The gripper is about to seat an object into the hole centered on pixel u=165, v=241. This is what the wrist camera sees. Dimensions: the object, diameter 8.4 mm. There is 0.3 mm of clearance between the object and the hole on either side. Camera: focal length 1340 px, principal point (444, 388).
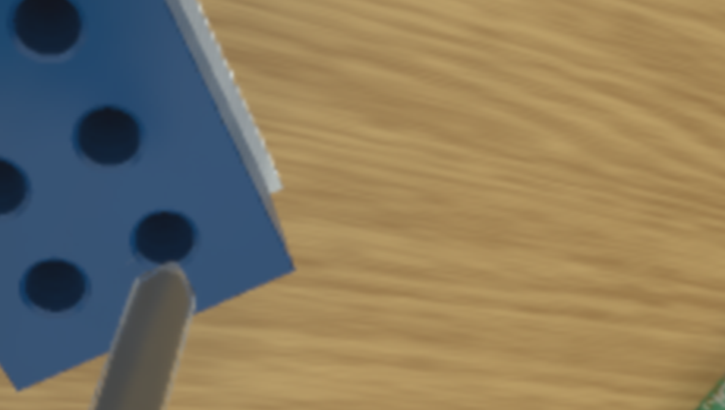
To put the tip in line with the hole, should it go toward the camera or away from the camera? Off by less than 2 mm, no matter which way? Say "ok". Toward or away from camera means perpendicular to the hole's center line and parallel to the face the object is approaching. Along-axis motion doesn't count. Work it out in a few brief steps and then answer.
Tip at (172, 268), hole at (165, 241)
Gap along the axis ≈ 23.2 mm
Pushed straight in, it lands at (159, 195)
Its miss has a component of 46.0 px toward the camera
Scale that way ≈ 6.1 px/mm
Offset = 46.0 / 6.1 = 7.5 mm
Answer: Away
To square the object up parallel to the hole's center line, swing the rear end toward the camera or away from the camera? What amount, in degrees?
1° toward
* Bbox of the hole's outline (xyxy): [135, 214, 194, 267]
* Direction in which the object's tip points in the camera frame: [-0.01, -0.58, 0.82]
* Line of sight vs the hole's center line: 27°
